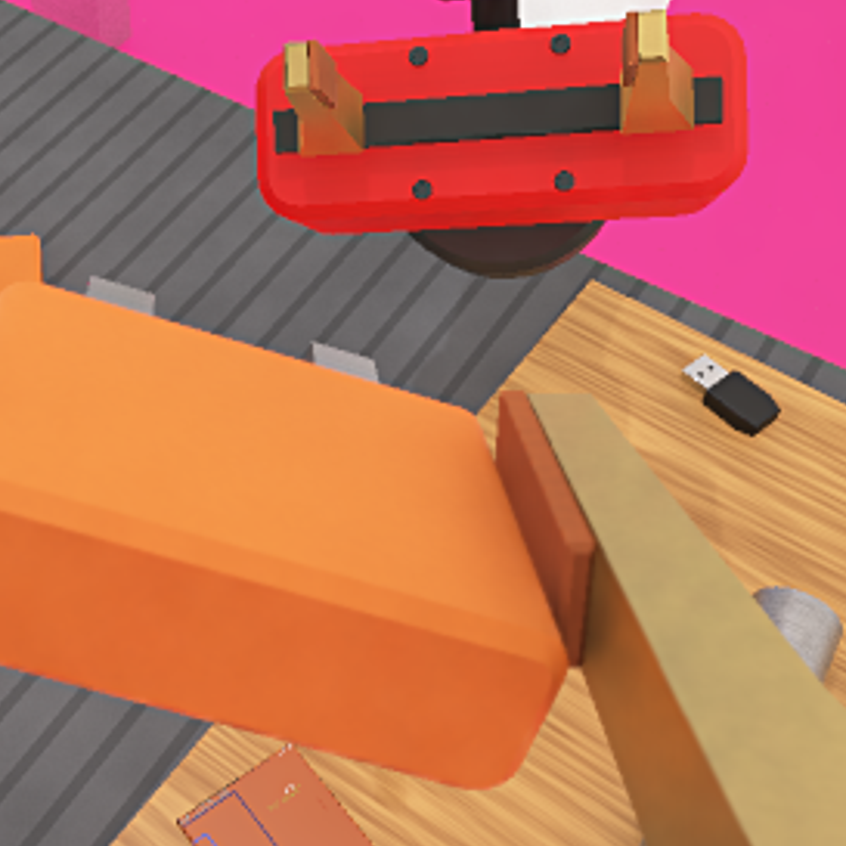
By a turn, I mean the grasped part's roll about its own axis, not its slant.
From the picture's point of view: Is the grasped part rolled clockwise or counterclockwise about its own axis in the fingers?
Clockwise
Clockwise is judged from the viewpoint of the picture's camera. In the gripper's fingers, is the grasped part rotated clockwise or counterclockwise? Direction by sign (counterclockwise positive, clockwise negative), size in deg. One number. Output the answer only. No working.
-19
